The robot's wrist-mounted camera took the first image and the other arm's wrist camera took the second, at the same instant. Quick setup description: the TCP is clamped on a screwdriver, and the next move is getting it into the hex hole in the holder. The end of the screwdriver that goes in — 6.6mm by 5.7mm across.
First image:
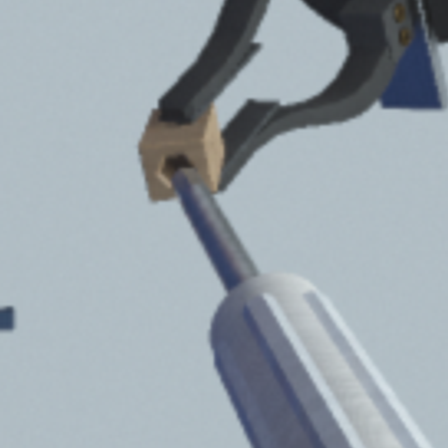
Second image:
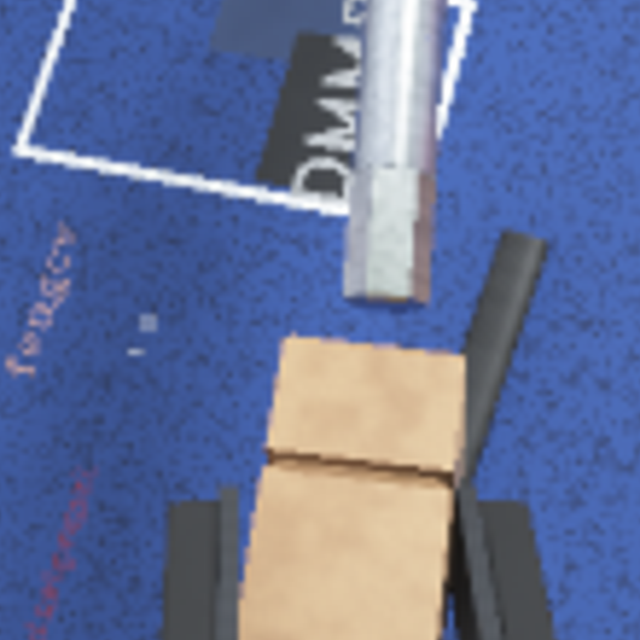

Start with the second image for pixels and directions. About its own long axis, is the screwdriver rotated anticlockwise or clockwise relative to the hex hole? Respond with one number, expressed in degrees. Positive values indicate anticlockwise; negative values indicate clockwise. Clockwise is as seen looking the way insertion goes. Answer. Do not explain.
-24
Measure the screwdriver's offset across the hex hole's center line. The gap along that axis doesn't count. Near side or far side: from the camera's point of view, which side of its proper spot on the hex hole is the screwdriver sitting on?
Near side
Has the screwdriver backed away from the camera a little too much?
No
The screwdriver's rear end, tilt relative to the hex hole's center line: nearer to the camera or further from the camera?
nearer
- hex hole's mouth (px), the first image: x=176, y=171
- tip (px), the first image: x=185, y=180
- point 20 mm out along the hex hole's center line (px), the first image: x=164, y=213
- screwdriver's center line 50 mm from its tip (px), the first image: x=250, y=294
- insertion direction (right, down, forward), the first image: [-0.02, -0.33, 0.94]
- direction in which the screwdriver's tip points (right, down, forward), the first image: [-0.34, -0.29, 0.89]
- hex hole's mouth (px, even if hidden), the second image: x=377, y=388
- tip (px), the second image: x=384, y=306
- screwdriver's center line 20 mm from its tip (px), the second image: x=402, y=54
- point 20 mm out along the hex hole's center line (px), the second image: x=407, y=163
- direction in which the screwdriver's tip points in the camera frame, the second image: [-0.09, 0.91, -0.40]
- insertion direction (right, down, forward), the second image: [-0.15, 0.73, -0.66]
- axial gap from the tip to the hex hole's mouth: 6 mm
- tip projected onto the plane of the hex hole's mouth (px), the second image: x=376, y=373
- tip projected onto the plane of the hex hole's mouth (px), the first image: x=188, y=169
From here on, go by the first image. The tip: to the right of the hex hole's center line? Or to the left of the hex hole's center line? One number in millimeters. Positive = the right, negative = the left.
+2
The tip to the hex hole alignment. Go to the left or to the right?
left
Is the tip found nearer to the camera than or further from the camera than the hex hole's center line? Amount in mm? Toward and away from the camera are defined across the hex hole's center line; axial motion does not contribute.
nearer, 1 mm
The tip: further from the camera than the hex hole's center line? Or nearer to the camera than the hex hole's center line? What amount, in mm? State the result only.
nearer, 1 mm
